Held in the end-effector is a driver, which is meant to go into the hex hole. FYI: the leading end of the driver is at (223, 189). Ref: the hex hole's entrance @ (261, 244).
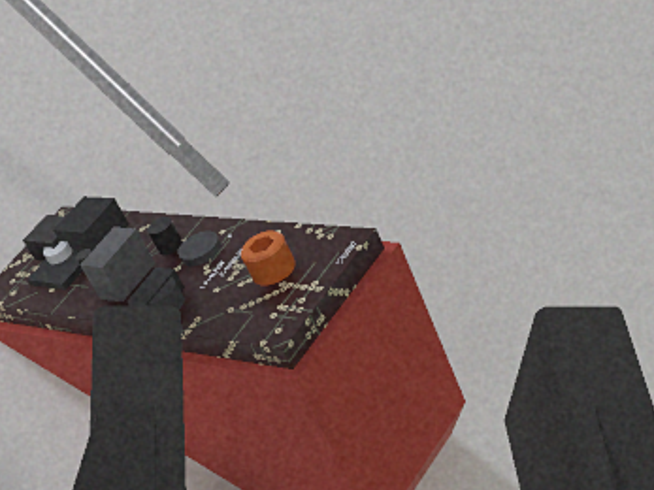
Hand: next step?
Tilt the driver's tail end 20° right and 24° closer to the camera, pivoting on its leading end. Twist it 5° counterclockwise, as seen from its tail end. Shift the driver 1.6 mm right. Then push it straight in.

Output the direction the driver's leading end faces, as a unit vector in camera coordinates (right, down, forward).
[0.73, 0.66, 0.15]

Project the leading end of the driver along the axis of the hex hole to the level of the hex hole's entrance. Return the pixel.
(252, 248)
